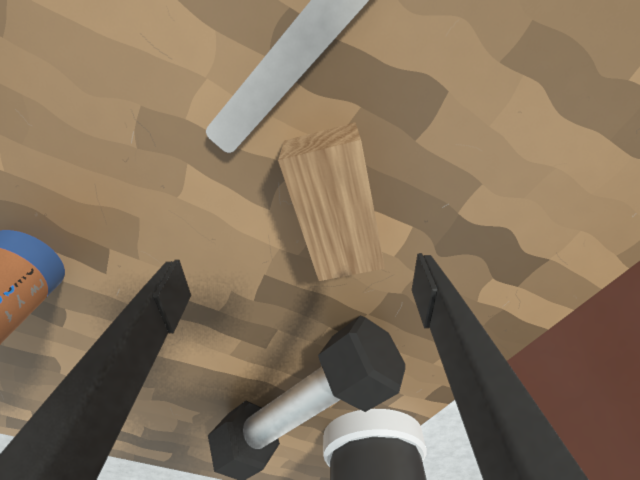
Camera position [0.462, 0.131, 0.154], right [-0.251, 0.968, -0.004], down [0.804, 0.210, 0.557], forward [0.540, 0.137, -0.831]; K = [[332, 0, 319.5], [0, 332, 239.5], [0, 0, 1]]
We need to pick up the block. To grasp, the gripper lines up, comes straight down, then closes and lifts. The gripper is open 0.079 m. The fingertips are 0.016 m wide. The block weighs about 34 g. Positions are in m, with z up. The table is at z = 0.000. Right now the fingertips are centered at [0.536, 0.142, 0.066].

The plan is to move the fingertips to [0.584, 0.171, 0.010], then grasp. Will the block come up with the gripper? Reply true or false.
false
